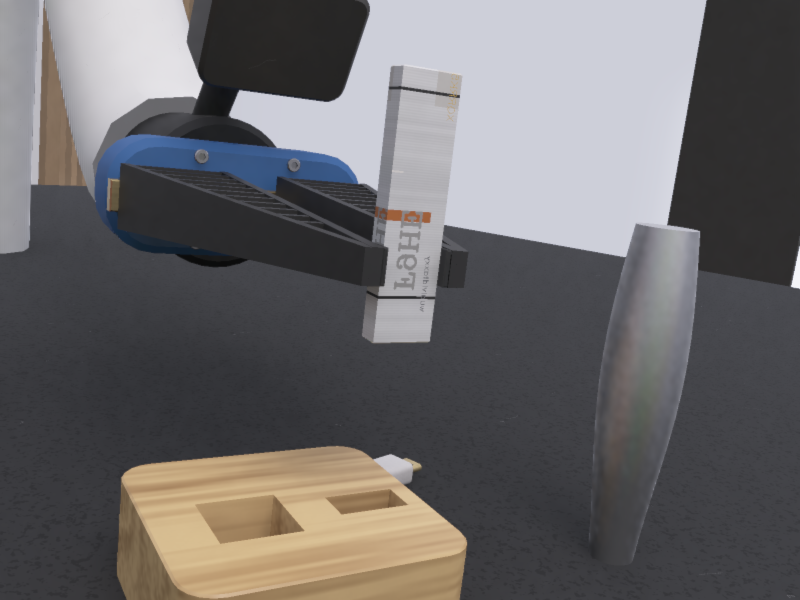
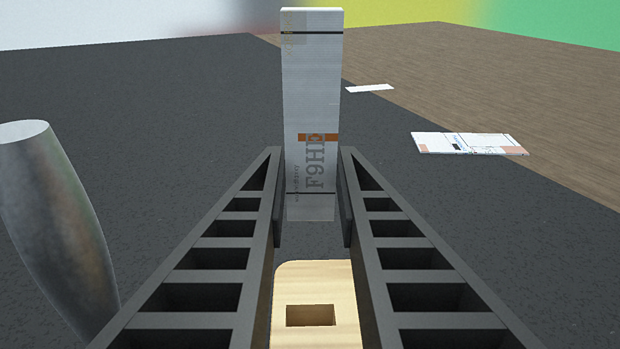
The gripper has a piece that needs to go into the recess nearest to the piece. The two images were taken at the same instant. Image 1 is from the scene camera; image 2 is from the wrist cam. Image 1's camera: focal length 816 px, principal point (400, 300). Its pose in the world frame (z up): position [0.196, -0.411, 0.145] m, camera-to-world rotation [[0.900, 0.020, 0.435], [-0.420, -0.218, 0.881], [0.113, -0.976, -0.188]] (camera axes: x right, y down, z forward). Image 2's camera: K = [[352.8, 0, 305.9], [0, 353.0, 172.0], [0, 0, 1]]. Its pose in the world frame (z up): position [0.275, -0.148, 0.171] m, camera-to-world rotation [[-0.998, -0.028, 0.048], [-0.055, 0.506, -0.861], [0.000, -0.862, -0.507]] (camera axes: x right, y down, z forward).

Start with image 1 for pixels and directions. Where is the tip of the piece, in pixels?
(395, 340)
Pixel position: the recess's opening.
(366, 501)
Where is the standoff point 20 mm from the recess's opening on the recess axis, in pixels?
(375, 426)
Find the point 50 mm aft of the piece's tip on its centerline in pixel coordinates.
(420, 126)
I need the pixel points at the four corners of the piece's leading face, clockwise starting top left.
(361, 337), (417, 336), (429, 342), (373, 343)
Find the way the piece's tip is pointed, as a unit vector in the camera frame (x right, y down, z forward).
[-0.11, 0.98, 0.19]
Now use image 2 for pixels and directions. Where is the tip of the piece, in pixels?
(310, 215)
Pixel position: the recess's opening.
(310, 315)
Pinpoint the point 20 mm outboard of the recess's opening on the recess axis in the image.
(310, 277)
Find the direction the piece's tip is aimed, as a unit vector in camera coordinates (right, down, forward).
[0.00, 0.86, 0.51]
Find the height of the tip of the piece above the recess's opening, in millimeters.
43 mm
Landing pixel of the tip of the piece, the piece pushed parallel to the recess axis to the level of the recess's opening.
(309, 304)
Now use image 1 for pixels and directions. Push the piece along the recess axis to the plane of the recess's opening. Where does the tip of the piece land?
(376, 509)
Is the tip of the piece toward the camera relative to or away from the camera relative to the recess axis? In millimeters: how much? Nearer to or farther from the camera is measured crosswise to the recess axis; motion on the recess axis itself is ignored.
Toward, 4 mm
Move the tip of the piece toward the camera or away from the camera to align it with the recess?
Away
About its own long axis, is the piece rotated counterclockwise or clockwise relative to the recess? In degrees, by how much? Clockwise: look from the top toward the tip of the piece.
Clockwise, 1°
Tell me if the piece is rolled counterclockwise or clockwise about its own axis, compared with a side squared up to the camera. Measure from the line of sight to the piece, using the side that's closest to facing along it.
Counterclockwise
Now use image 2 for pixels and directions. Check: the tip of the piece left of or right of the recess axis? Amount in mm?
0 mm
